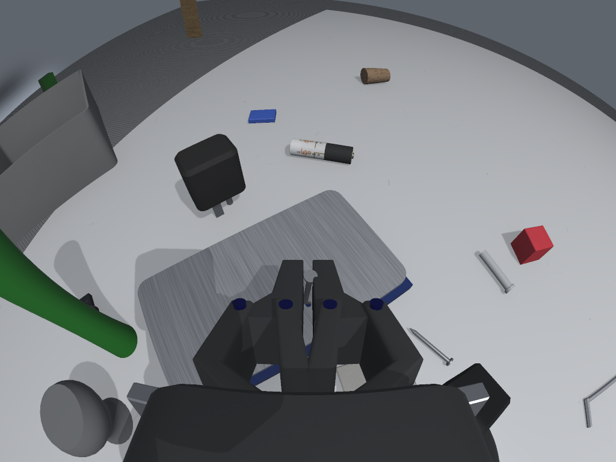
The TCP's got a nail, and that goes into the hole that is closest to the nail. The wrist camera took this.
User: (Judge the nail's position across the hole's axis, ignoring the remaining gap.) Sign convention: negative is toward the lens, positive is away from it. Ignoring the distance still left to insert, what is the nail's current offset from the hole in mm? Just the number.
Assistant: -3

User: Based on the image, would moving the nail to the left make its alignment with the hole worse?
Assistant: Yes

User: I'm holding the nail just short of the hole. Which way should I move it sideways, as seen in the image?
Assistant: Right.

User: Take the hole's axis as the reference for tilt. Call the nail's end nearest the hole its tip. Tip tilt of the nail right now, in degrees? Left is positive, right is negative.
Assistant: +5°

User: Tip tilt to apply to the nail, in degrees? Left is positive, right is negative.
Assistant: -5°
